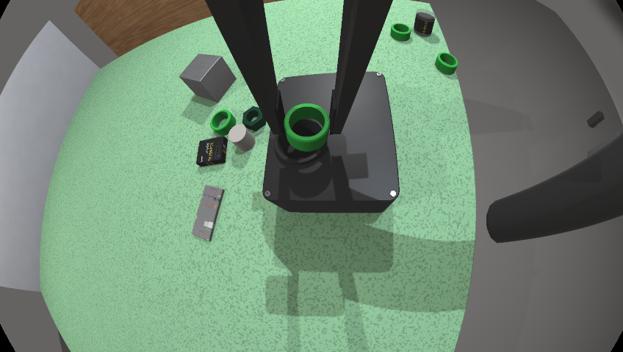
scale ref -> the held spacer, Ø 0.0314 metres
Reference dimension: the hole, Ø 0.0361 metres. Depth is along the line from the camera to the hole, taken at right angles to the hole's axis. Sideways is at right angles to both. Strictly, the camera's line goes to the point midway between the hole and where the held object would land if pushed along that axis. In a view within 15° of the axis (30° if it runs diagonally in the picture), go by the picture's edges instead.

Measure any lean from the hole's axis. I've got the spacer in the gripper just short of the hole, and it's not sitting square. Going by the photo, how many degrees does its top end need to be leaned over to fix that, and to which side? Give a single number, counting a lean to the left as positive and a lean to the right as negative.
9°
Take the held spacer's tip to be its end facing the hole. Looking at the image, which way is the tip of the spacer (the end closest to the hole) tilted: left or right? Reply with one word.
left
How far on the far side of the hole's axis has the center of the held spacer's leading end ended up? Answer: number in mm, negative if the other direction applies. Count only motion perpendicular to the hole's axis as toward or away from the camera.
-5
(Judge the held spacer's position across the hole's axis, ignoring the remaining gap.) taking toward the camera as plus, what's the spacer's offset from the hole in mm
+5 mm
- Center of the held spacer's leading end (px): [307, 132]
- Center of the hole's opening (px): [299, 137]
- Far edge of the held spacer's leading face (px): [300, 115]
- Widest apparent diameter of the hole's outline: 45 px
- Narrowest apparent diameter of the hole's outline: 39 px
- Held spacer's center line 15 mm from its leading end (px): [306, 121]
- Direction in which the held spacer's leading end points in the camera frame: [0.00, 0.32, 0.95]
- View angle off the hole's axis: 31 degrees
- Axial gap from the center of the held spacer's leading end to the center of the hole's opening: 11 mm
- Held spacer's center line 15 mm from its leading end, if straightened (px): [303, 121]
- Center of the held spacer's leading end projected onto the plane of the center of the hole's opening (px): [309, 138]
